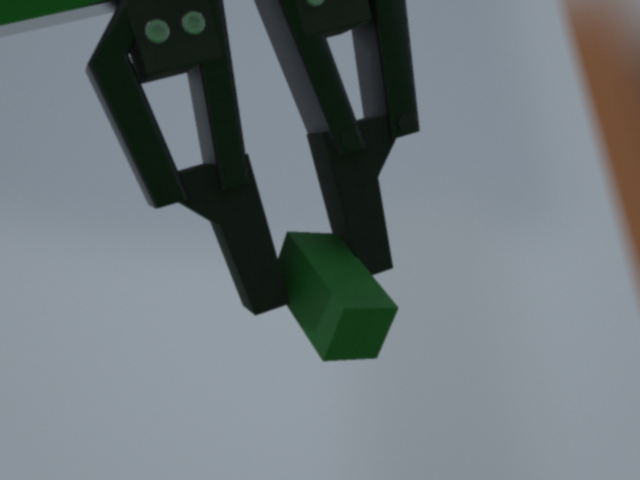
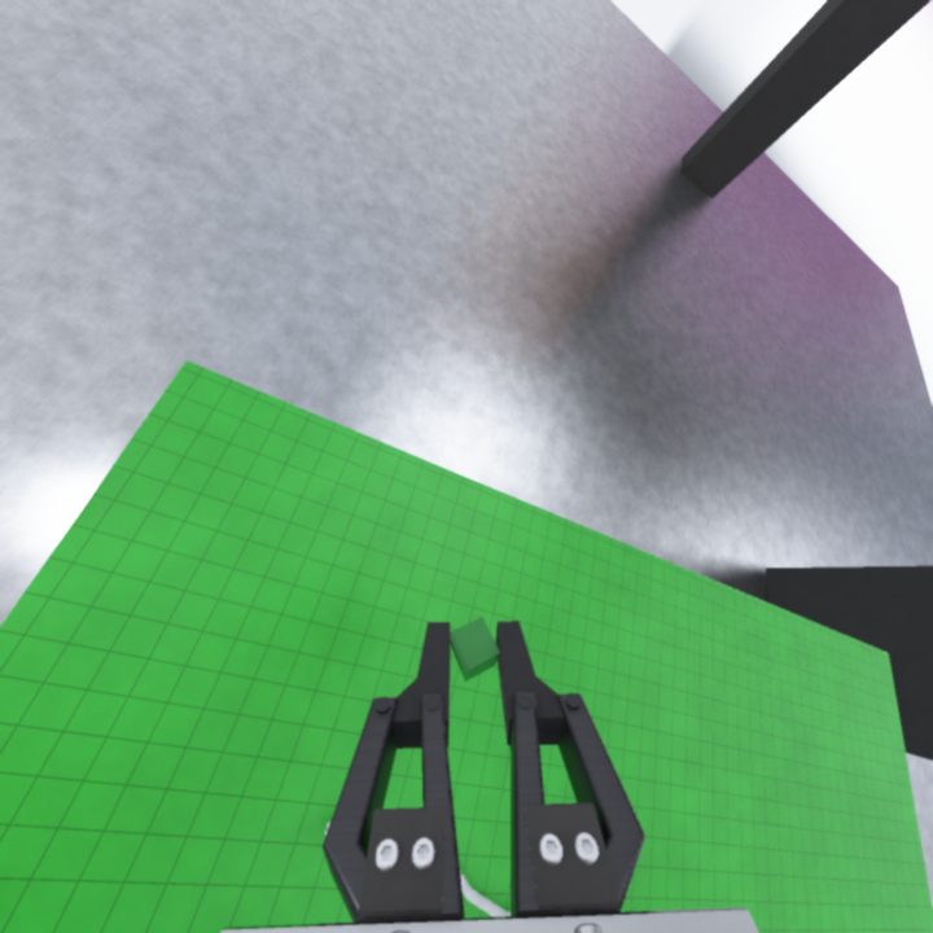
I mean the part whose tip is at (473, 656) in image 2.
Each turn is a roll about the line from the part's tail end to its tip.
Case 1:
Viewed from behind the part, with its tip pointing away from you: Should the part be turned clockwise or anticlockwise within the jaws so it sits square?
clockwise
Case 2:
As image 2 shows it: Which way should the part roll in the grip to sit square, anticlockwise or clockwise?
clockwise
